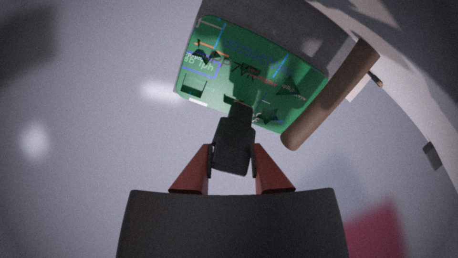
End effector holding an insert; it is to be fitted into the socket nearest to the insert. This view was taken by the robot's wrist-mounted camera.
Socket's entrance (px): (232, 101)
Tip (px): (242, 106)
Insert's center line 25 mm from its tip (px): (238, 122)
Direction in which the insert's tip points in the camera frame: [0.18, -0.65, 0.74]
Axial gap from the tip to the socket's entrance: 1.4 mm
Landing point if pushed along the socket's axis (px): (242, 105)
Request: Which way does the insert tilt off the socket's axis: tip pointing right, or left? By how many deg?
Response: Right, 6.5°
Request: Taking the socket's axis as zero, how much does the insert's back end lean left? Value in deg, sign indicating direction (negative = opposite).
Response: 6.5
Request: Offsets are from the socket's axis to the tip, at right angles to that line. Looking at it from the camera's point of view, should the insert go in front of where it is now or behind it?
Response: front
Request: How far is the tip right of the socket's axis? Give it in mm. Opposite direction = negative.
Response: 9.8
